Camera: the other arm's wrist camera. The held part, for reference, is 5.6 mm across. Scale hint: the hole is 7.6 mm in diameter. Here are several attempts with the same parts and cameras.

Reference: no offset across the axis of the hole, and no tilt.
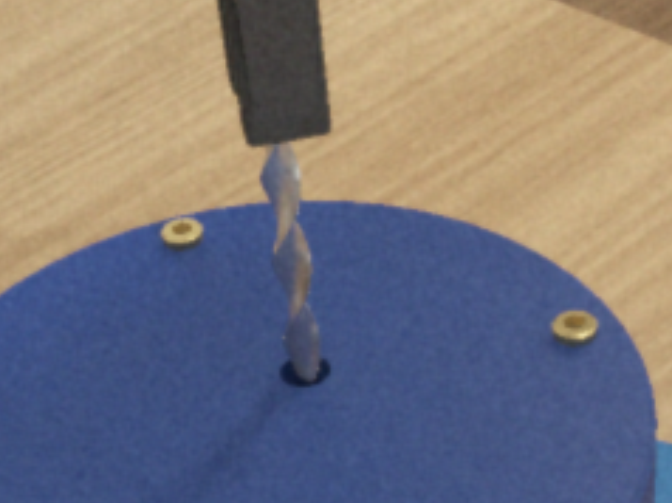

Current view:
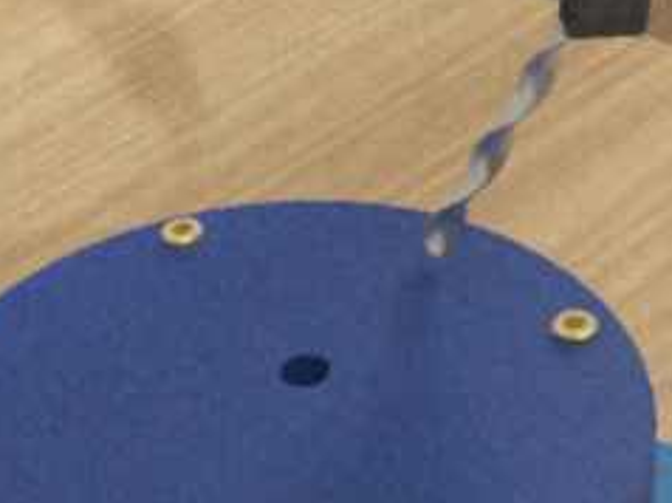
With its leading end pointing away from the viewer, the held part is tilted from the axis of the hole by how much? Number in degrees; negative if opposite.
-3.4

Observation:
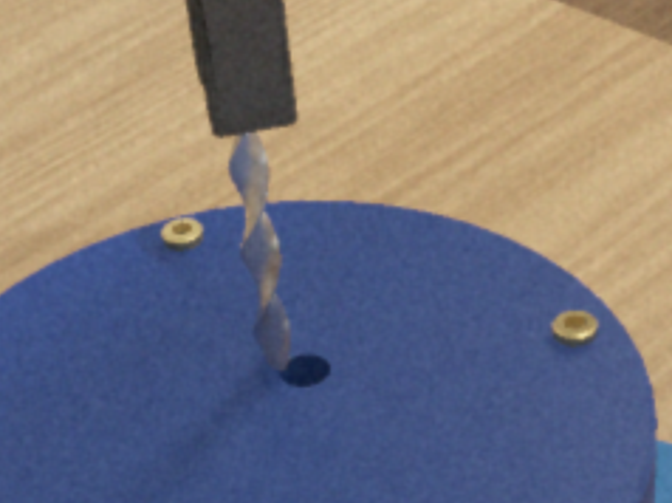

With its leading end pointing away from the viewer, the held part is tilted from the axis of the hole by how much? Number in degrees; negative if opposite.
0.0

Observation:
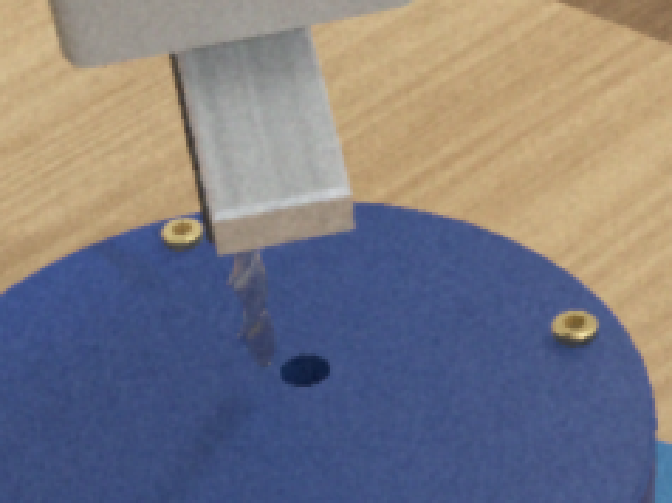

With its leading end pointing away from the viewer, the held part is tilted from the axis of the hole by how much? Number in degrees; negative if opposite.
22.0

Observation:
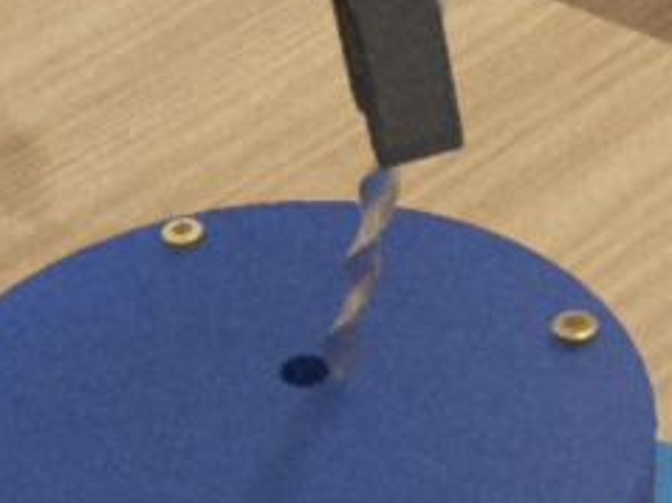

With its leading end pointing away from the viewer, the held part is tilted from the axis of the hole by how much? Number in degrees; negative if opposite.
5.2
